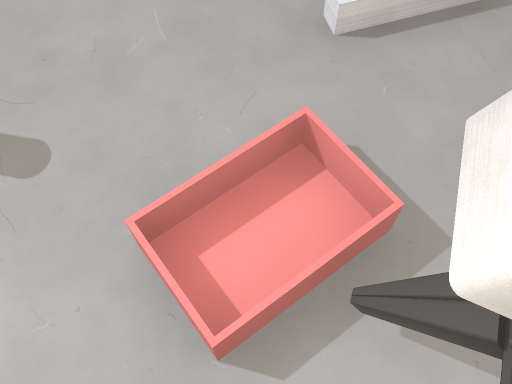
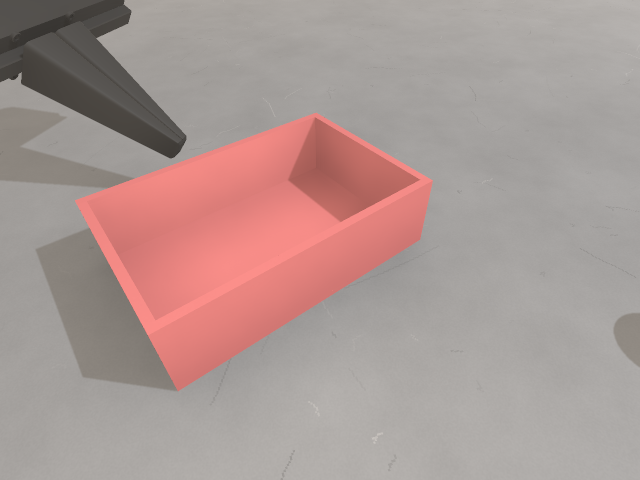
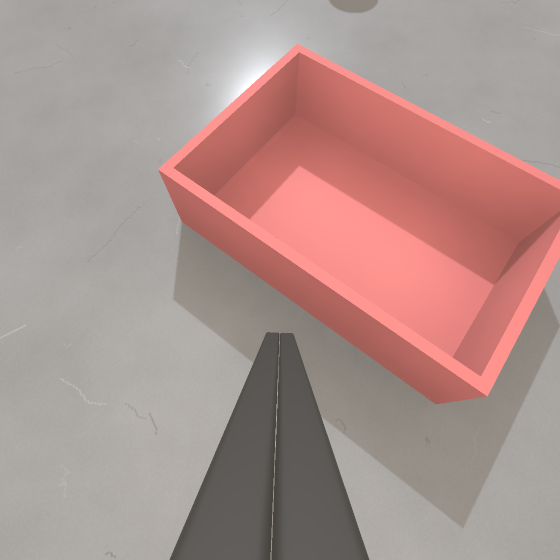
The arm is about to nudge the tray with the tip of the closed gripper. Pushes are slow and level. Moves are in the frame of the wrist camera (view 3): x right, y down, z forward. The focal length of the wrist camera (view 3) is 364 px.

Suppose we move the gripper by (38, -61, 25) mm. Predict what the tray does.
It slides along with almost no turn.
